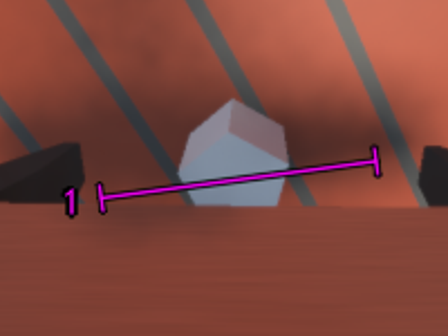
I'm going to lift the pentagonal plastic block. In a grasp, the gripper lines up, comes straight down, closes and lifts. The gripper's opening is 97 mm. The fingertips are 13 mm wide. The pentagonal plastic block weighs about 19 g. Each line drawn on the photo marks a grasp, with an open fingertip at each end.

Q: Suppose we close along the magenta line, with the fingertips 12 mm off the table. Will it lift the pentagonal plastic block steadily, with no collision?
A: Yes
